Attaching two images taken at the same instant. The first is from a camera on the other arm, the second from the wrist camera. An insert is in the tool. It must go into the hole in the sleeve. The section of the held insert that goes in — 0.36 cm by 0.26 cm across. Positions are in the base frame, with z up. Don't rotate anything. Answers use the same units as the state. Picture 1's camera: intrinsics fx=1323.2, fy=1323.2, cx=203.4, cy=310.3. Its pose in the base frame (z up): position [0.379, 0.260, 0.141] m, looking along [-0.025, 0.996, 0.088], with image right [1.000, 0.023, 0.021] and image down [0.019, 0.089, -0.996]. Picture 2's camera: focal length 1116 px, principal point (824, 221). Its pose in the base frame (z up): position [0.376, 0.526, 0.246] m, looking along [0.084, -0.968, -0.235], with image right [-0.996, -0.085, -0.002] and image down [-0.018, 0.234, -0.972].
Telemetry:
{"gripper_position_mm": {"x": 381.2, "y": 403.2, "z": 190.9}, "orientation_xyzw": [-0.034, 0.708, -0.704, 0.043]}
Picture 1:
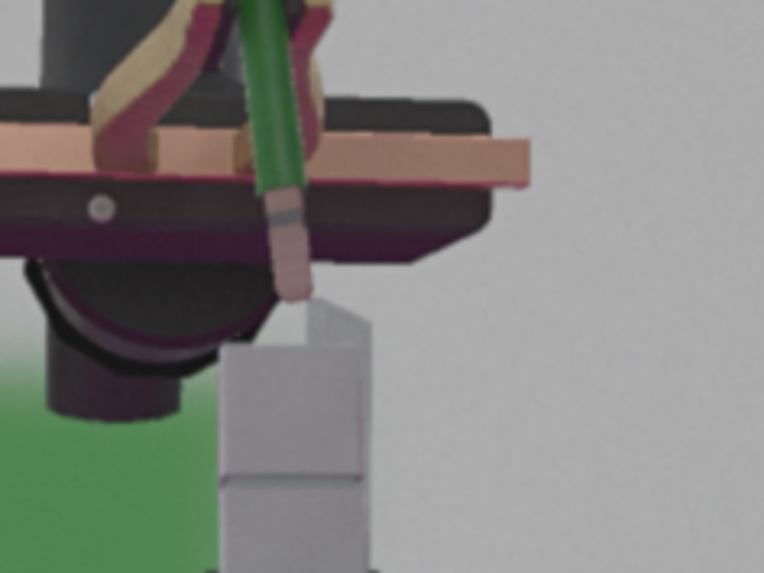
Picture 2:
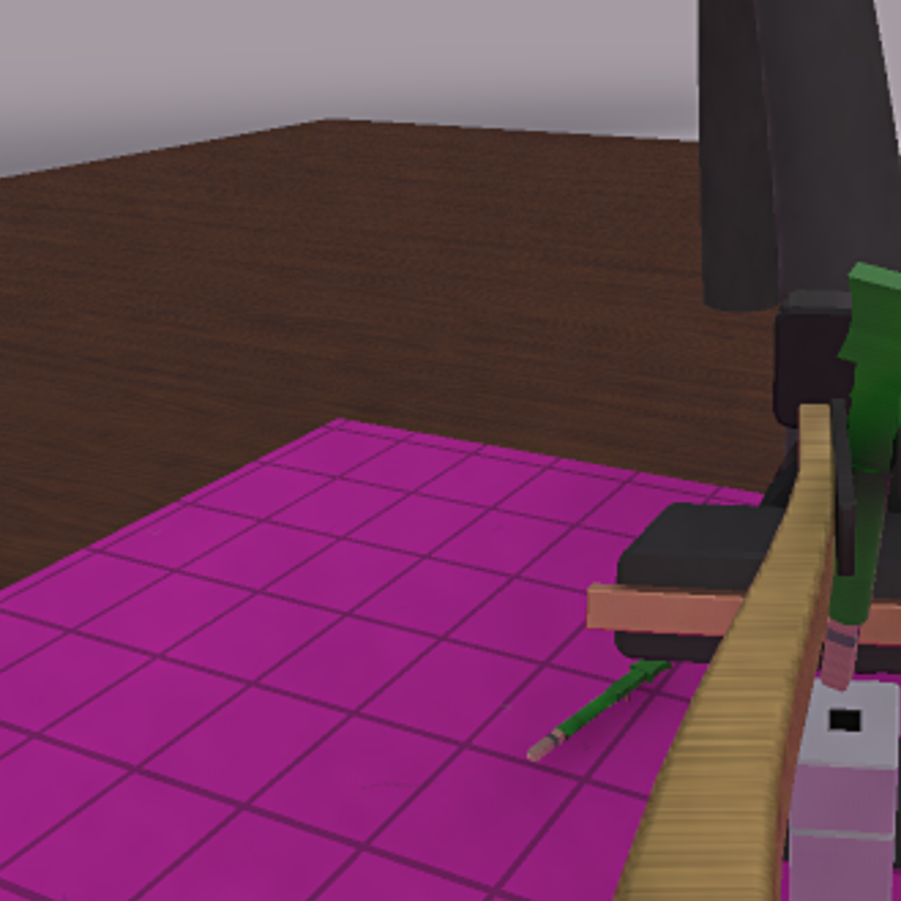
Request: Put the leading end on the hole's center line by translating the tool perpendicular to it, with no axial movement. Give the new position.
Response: {"x": 379.9, "y": 403.0, "z": 190.9}
